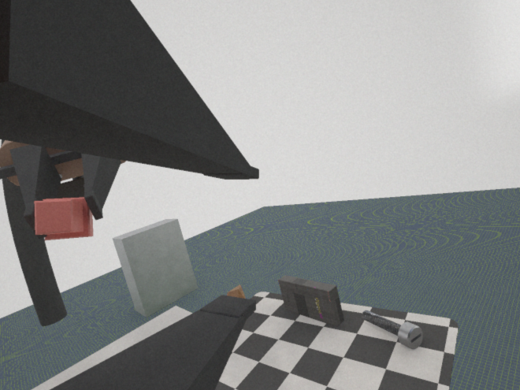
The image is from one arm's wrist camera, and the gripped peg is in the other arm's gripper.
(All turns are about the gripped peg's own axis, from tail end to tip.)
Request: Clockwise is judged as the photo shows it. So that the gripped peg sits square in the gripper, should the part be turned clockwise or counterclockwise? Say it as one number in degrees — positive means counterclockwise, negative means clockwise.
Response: +16
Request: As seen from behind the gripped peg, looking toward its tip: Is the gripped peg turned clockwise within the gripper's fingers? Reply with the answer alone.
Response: no
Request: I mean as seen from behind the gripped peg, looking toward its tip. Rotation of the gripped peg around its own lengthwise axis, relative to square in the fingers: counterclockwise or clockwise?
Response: counterclockwise
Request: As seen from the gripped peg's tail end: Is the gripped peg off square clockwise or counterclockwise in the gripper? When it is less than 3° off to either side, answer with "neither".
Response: counterclockwise
